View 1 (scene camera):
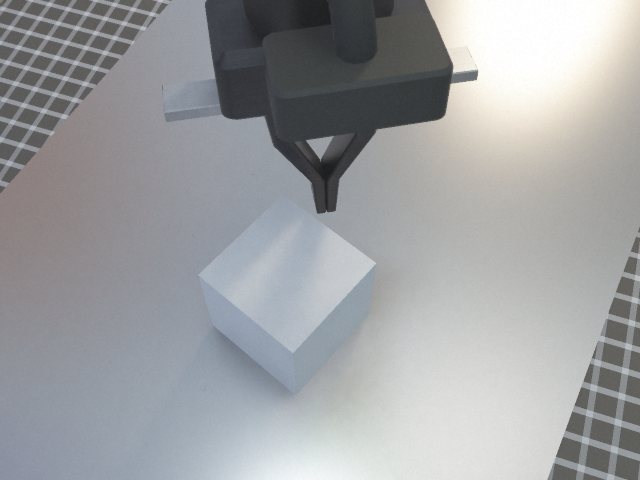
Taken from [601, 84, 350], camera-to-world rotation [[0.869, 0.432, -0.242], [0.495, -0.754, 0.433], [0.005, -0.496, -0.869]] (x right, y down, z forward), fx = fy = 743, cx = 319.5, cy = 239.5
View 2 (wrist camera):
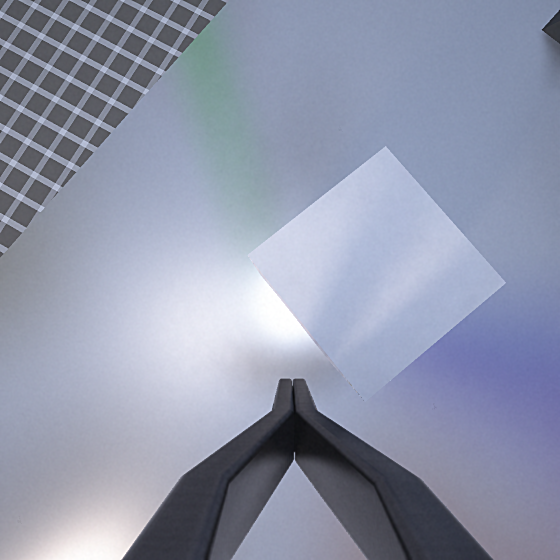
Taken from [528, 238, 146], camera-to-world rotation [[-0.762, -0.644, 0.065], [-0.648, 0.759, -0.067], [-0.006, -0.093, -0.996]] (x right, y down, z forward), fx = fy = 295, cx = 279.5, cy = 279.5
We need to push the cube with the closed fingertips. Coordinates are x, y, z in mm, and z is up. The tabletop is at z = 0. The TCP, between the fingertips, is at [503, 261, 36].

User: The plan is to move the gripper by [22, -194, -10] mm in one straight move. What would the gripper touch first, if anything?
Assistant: The cube

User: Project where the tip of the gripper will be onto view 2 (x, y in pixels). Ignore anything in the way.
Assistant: [534, 18]

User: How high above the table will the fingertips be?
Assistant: 26 mm

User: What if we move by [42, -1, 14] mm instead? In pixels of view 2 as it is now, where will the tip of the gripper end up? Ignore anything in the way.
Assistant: [196, 324]

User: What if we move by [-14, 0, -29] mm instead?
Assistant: [313, 402]

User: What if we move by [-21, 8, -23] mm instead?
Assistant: [315, 431]
